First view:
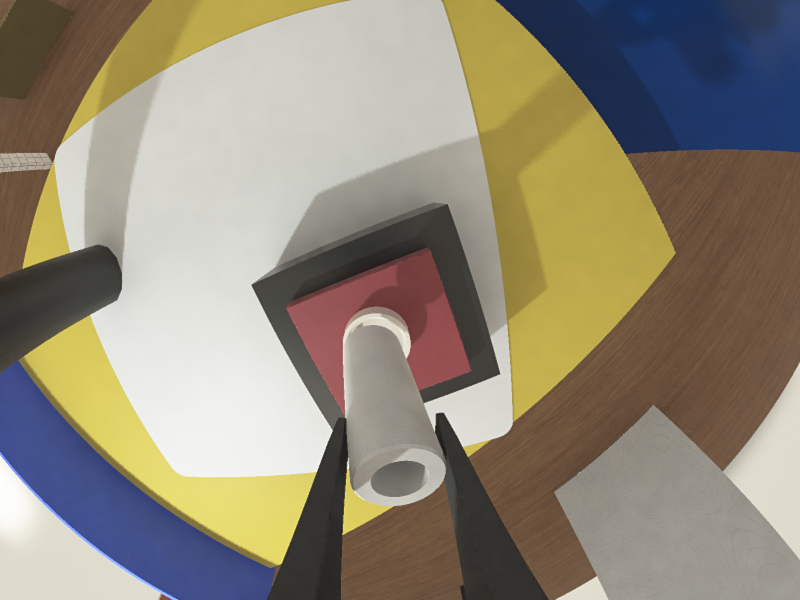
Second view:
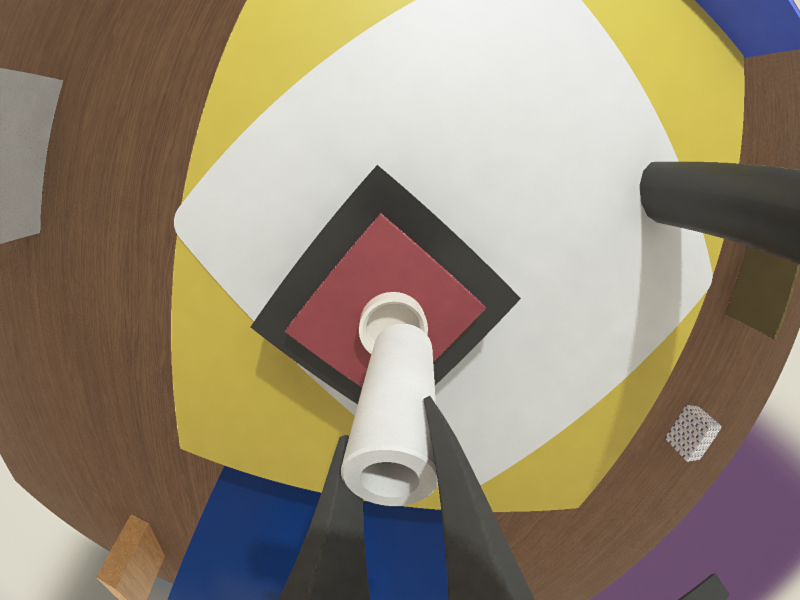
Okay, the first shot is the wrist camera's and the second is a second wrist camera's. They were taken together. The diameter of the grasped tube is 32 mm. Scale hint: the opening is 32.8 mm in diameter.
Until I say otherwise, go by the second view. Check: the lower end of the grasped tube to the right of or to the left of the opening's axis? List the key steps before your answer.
Tip at (402, 350), opening at (393, 330)
Gap along the axis ≈ 18.7 mm
Pushed straight in, it lands at (400, 336)
Its miss has a component of 6.5 px right
Scale that way ≈ 1.68 px/mm
Offset = 6.5 / 1.68 = 3.9 mm
=> Right

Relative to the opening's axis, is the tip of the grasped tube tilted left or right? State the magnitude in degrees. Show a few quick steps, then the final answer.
Tip at (402, 350)
50 mm back along its center line: (397, 408)
If it were straight, that would be at (411, 405)
The difference has a component of 14.2 px left
At about 2.43 px/mm, that's 14.2 / 2.43 = 5.8 mm
Its tail end leans asin(5.8 / 50) = 7° that way, so its tip points right
=> Right, 7°

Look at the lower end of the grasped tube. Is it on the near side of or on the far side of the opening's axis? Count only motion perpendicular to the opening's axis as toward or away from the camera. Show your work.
The second view: tip at (402, 350), opening at (393, 330)
The first view: tip at (372, 351), opening at (376, 345)
Let g be the gap along the axis, d the offset away from the second view's camera, and s the offset to the right in the second view
s ≈ 3.9 mm
In the second view it looks 11.1 mm out along the axis: 0.4 g + 0.91 d - 0.02 s = 11.1
In the first view it looks 3.7 mm out along the axis: 0.44 g - 0.85 d - 0.29 s = 3.7
Solving: g = 18.8 mm, d = 4.0 mm
=> Far side

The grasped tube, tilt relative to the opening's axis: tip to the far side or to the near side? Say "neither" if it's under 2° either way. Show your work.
Tip at (402, 350)
50 mm back along its center line: (397, 408)
If it were straight, that would be at (411, 405)
The difference has a component of 1.5 px to the far side
At about 1.91 px/mm, that's 1.5 / 1.91 = 0.8 mm
Its tail end leans asin(0.8 / 50) = 1° that way, so its tip points to the near side
=> neither

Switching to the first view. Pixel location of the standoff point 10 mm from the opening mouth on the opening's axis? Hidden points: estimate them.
(376, 352)

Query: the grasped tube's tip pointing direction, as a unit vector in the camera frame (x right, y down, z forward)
[-0.17, -0.33, 0.93]

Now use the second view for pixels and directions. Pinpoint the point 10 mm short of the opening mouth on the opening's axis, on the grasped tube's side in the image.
(394, 338)

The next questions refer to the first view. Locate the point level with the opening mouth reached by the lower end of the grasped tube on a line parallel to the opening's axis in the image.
(372, 337)

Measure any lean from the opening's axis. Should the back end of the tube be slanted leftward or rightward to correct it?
It should be slanted leftward.

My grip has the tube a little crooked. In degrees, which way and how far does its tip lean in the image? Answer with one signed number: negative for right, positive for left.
7°

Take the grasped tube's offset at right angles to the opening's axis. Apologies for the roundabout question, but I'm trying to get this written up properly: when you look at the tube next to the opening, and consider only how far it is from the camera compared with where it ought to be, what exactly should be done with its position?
Move it farther from the camera

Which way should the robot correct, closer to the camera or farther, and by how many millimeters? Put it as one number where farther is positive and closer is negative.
+4.9 mm
